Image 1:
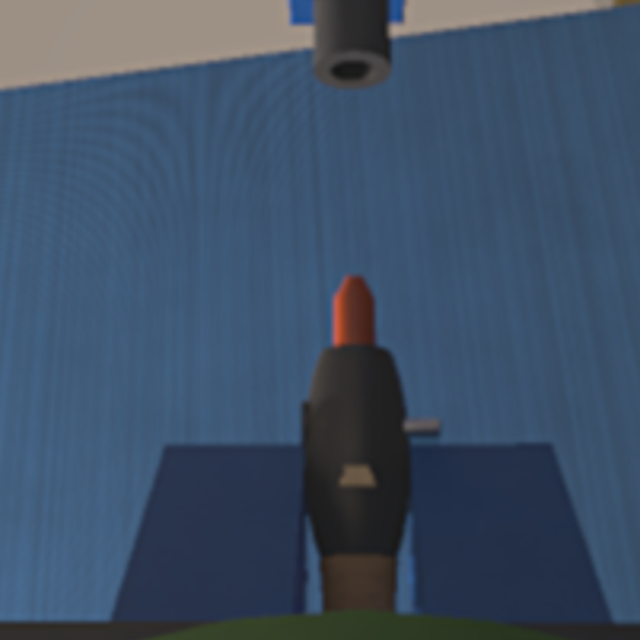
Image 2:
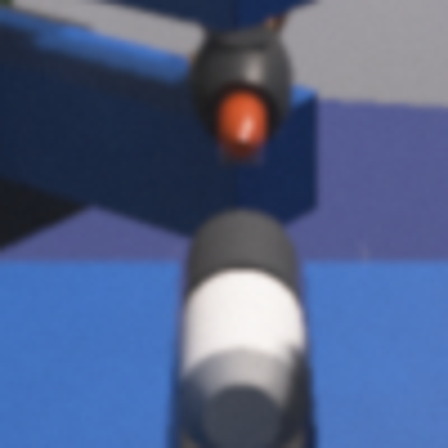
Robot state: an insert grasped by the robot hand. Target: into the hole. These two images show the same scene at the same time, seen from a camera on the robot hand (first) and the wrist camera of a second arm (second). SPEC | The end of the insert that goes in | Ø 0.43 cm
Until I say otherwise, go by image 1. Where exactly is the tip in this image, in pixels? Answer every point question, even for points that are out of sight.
[354, 277]

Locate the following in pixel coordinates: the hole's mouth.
[352, 70]

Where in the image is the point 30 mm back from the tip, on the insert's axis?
[358, 576]

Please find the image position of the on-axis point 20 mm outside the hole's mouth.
[354, 236]

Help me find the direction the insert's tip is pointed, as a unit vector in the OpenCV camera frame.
[0.01, -0.91, 0.42]

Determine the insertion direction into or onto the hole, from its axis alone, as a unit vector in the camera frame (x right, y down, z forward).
[0.01, -0.91, 0.42]

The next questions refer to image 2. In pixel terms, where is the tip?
[241, 147]

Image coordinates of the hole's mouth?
[241, 262]

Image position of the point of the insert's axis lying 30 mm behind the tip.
[241, 43]

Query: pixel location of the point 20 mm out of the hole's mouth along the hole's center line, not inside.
[241, 166]

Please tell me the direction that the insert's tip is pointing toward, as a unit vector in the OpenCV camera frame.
[0.00, 0.23, -0.97]

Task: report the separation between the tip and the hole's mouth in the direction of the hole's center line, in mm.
24.7 mm

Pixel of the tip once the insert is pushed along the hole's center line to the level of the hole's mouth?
[241, 262]

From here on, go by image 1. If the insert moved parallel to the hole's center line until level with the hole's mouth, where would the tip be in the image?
[352, 70]
